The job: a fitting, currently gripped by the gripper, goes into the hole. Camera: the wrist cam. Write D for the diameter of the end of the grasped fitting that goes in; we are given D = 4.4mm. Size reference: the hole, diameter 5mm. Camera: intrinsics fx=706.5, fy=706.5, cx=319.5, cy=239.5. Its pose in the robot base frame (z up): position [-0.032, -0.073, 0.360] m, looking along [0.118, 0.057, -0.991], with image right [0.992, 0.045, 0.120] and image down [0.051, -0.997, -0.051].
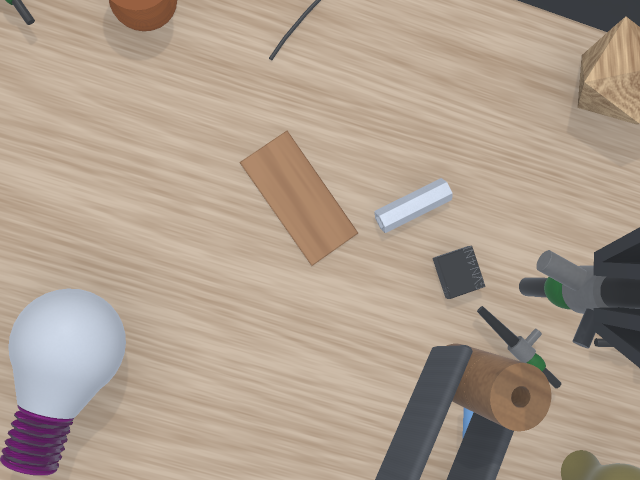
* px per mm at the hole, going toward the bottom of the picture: 4.3
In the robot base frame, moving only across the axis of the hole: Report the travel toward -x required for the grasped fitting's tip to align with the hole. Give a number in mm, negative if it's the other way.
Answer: -1
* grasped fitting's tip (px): (526, 286)
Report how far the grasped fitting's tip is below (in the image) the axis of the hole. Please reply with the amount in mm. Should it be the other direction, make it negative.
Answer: -25
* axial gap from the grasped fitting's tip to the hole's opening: 2 mm
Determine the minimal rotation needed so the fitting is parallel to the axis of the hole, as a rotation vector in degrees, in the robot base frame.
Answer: [1, 0, 0]
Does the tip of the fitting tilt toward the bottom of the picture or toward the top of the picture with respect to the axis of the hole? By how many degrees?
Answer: 1 degree down
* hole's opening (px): (521, 397)
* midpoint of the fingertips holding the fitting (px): (627, 291)
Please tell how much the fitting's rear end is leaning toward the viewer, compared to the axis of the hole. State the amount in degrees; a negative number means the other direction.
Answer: 1
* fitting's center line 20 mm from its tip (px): (577, 289)
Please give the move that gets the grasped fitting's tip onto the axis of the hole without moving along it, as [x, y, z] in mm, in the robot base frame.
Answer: [1.0, -25.9, -0.9]
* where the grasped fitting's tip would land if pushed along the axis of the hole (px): (521, 286)
